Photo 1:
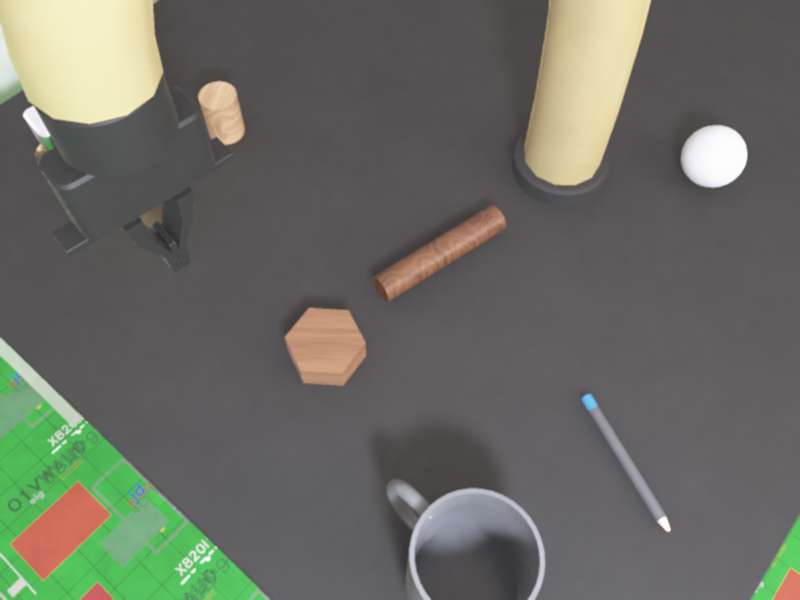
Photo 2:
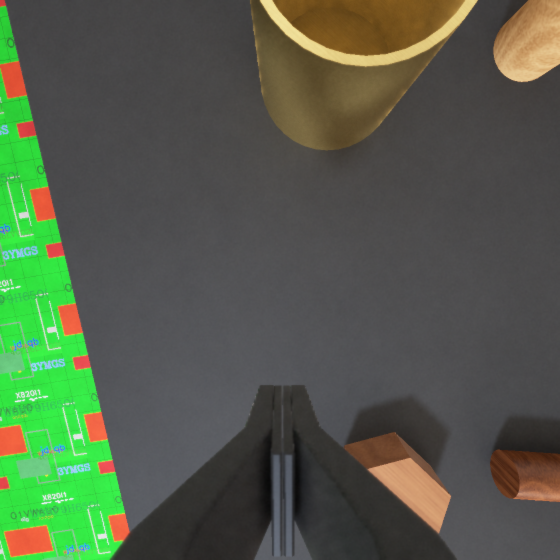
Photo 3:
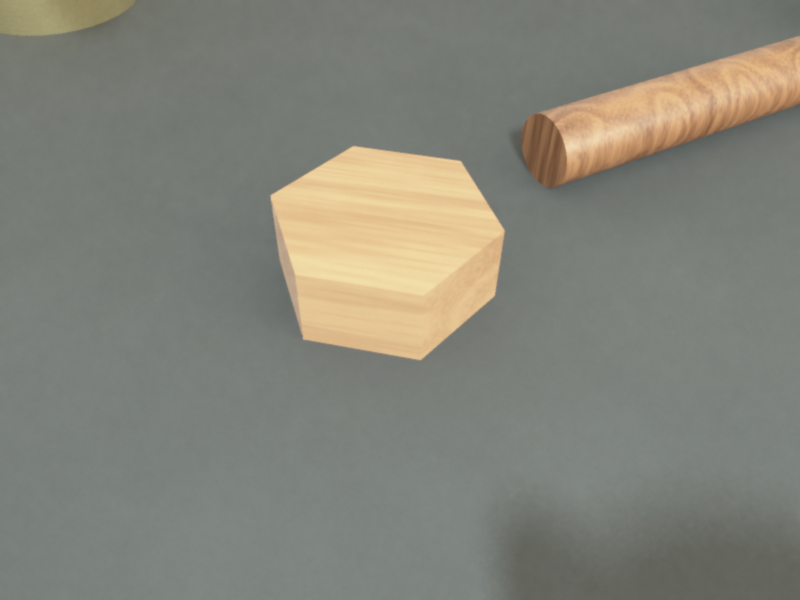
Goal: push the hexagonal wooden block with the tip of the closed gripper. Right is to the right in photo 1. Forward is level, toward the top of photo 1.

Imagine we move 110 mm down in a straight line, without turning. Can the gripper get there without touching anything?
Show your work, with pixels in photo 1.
Path of the gripper's tip: (174, 257) to (204, 326)
Height above the table: 97 mm to -13 mm
After 98 mm, a finger hits the table at (211, 327).
Answer: No
